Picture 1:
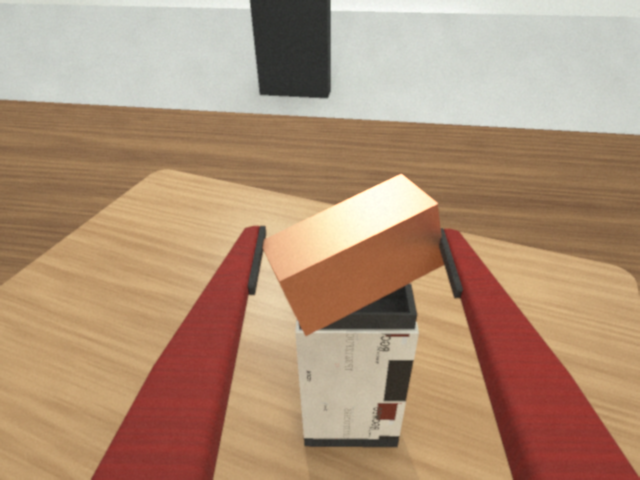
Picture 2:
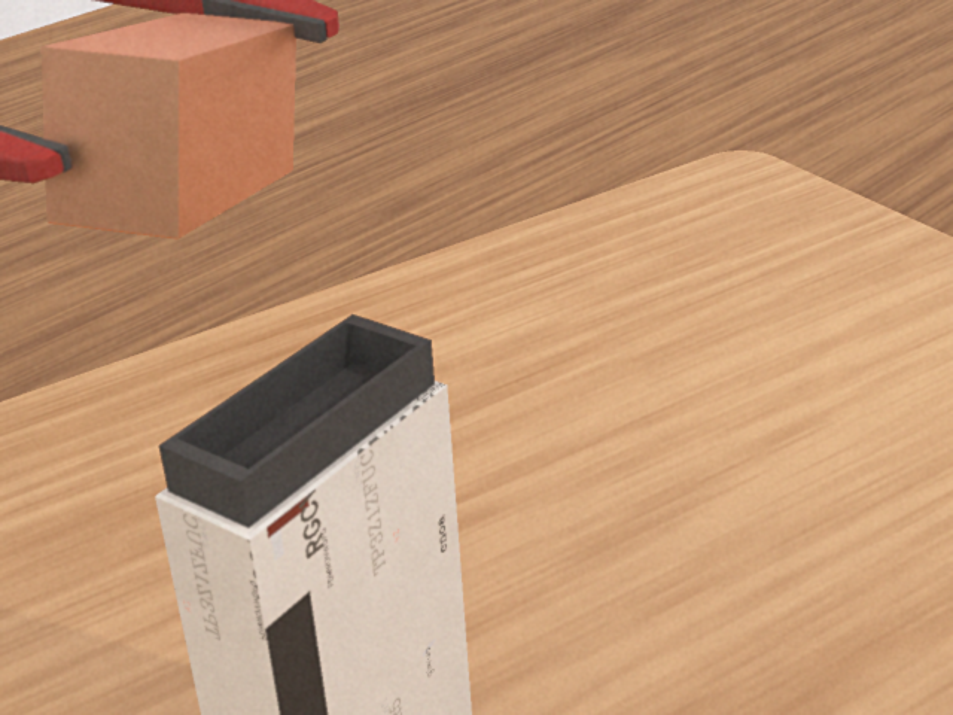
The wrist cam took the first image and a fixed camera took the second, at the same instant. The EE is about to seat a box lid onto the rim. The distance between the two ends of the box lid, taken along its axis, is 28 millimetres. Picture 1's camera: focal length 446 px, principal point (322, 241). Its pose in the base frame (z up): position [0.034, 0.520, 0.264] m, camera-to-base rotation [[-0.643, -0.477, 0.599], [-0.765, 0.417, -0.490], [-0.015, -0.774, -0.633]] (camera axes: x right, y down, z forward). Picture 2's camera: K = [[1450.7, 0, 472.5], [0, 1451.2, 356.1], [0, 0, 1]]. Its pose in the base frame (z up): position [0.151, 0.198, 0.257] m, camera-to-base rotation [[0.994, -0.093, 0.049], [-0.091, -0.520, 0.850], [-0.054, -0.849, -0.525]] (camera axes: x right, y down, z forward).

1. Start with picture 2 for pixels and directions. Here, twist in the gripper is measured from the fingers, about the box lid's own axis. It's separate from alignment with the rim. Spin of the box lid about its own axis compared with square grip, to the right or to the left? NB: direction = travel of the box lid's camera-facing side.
Right
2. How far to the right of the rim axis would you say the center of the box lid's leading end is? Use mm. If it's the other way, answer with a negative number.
-15.6
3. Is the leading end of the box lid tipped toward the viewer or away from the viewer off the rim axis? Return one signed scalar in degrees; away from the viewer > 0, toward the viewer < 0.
-11
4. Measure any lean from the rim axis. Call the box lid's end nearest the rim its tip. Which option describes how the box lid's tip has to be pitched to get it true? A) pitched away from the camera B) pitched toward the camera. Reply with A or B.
A
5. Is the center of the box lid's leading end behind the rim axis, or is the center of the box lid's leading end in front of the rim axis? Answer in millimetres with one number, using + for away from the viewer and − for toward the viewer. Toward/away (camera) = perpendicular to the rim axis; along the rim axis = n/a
16.9
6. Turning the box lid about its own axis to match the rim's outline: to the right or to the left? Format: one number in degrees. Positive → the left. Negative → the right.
24
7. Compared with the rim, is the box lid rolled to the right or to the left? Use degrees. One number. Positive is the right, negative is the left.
24
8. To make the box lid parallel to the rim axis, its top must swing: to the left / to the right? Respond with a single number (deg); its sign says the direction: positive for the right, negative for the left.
-9
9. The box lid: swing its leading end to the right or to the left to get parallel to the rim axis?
Right
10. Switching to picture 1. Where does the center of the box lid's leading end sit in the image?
(362, 281)
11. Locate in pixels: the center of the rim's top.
(356, 298)
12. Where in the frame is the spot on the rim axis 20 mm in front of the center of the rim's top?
(358, 265)
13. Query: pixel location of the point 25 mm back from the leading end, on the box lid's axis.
(347, 229)
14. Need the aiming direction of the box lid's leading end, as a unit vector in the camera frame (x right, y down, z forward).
[0.26, 0.73, 0.63]
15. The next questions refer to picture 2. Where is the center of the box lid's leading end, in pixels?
(181, 195)
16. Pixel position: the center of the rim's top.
(301, 390)
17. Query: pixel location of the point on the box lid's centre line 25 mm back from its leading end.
(181, 51)
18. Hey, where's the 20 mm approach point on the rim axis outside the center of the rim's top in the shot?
(288, 293)
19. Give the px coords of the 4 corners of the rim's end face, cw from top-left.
(158, 445), (352, 313), (431, 340), (240, 481)
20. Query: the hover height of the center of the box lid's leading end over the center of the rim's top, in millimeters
33.3 mm
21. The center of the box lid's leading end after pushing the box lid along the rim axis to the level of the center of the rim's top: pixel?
(209, 355)
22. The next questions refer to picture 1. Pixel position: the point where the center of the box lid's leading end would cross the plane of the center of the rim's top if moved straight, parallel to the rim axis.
(359, 339)
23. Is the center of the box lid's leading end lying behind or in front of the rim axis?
In front
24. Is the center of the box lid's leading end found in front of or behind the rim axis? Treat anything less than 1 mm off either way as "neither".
In front
